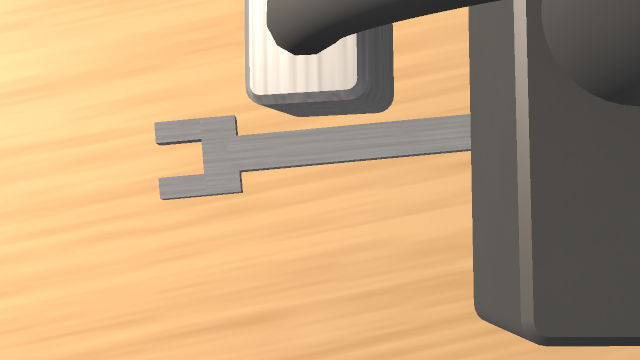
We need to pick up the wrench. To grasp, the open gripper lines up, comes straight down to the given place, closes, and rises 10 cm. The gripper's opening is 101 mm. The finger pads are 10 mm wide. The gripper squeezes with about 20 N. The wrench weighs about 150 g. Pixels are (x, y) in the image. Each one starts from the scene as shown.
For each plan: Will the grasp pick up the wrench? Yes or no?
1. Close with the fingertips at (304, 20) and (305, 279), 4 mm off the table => Yes
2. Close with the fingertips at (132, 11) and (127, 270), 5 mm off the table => No
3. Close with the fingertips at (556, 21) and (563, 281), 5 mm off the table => Yes
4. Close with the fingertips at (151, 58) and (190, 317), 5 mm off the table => Yes
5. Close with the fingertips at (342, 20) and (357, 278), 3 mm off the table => Yes
